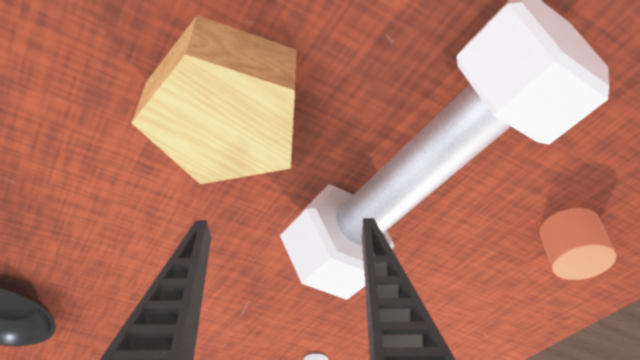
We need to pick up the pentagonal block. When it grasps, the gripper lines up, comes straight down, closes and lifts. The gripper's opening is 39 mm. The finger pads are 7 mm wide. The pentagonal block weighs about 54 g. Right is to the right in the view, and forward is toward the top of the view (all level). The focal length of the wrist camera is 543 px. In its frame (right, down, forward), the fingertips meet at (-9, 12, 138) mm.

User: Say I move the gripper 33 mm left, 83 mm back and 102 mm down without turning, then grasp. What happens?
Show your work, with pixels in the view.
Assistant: Open fingertips: (196, 172) and (274, 171)
Their height above the table: 11 mm
Way in: clear.
Between the pads: nothing. They close 7 mm to the side of it.
Answer: The fingers miss it, and close on air.

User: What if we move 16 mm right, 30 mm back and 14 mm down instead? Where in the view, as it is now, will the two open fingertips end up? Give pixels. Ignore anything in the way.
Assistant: (279, 254) and (404, 252)

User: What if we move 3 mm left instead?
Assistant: (196, 229) and (349, 227)

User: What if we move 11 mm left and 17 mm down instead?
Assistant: (178, 182) and (320, 180)
